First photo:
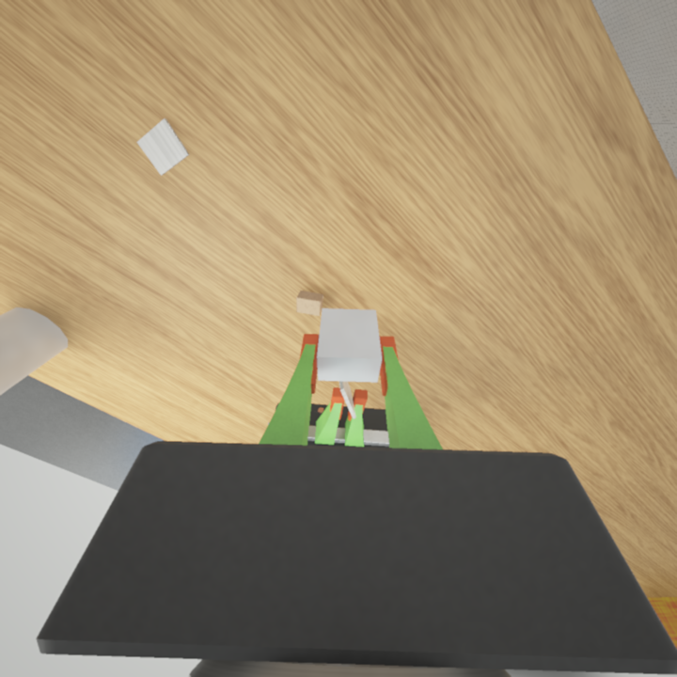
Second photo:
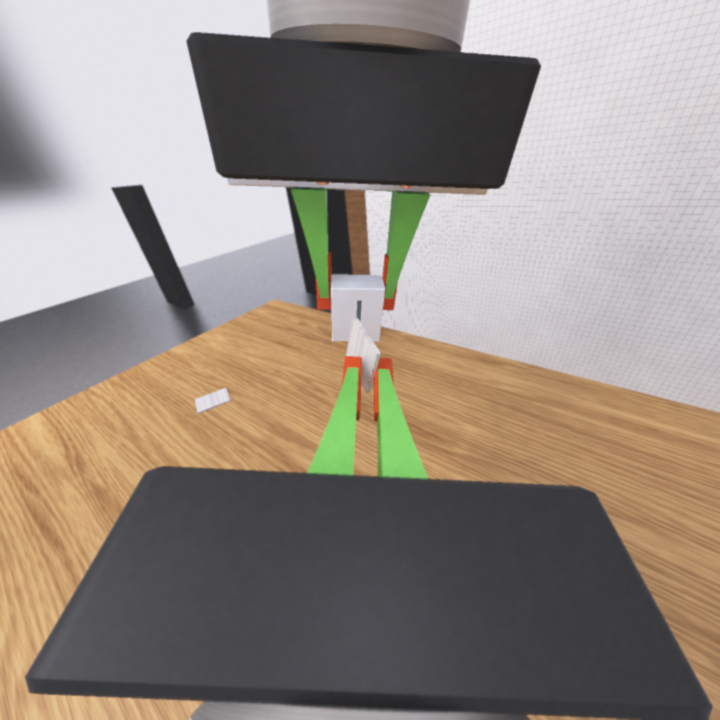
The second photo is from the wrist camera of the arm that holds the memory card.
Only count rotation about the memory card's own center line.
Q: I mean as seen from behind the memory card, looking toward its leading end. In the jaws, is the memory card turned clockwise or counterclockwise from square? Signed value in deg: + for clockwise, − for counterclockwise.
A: 8

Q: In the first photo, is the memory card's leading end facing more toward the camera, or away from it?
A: toward

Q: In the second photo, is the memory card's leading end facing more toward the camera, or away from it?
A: away
